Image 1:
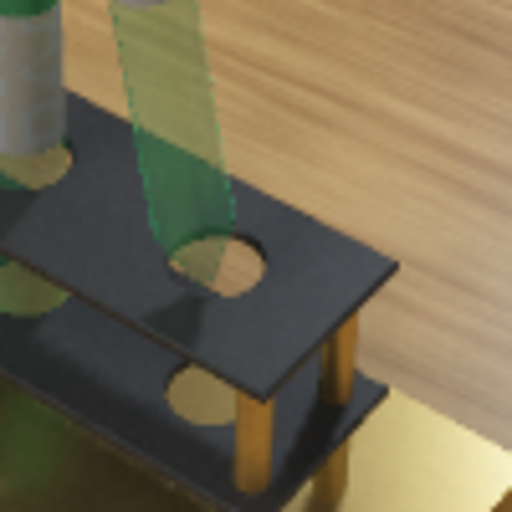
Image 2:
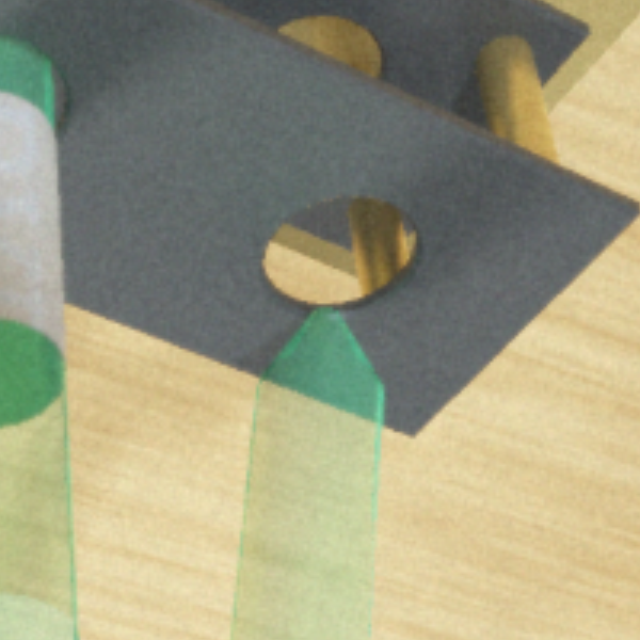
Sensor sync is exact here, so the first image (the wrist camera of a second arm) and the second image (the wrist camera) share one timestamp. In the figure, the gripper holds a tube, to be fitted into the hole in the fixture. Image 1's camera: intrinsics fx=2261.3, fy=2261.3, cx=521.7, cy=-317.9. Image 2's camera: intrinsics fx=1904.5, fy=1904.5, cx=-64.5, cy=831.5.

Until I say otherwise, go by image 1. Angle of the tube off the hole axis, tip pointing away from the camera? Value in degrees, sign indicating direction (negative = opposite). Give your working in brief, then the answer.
If it were straight, the tube would be seen about 46° from end-on
It's seen about 49° from end-on
Its tail end leans 49 - 46 = 3° away from the camera, so its tip points toward the camera
Answer: -3
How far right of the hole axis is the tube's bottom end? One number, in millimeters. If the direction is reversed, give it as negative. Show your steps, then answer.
Tip at (204, 279), hole at (216, 261)
Gap along the axis ≈ 1.5 mm
Pushed straight in, it lands at (204, 288)
Its miss has a component of 11.9 px left
Scale that way ≈ 7.55 px/mm
Offset = 11.9 / 7.55 = 1.6 mm
Answer: -1.6
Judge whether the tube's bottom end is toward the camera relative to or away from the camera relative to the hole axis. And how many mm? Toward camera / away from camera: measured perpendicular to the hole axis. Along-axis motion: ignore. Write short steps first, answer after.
Image 1: tip at (204, 279), hole at (216, 261)
Image 2: tip at (325, 319), hole at (340, 260)
Let g be the gap along the axis, d the offset away from image 1's camera, and s the offset to the right in image 1
s ≈ -1.6 mm
In image 1 it looks -2.3 mm out along the axis: 0.72 g + 0.69 d = -2.3
In image 2 it looks 4.6 mm out along the axis: 0.68 g - 0.73 d + 0.07 s = 4.6
Solving: g = 1.6 mm, d = -5.0 mm
Answer: toward, 5.0 mm
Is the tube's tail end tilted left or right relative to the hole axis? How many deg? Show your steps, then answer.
Tip at (204, 279)
30 mm back along its center line: (171, 97)
If it were straight, that would be at (208, 102)
The difference has a component of 37.7 px left
At about 8.02 px/mm, that's 37.7 / 8.02 = 4.7 mm
Its tail end leans asin(4.7 / 30) = 9° that way, so its tip points right
Answer: left, 9 degrees
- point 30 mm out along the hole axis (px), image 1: (221, 86)
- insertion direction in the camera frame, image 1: [-0.09, 0.87, 0.48]
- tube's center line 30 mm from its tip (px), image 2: (304, 581)
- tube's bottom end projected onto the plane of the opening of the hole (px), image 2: (323, 306)
